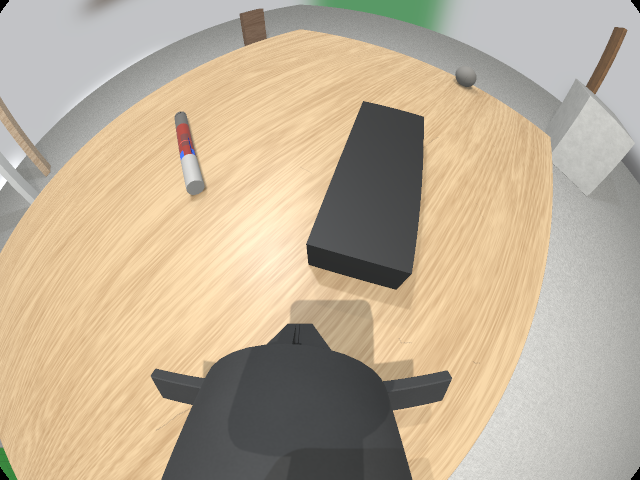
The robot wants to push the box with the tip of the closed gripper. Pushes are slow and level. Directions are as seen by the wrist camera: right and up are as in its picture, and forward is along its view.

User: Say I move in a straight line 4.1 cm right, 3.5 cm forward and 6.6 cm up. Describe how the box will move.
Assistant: It slides along with almost no turn.
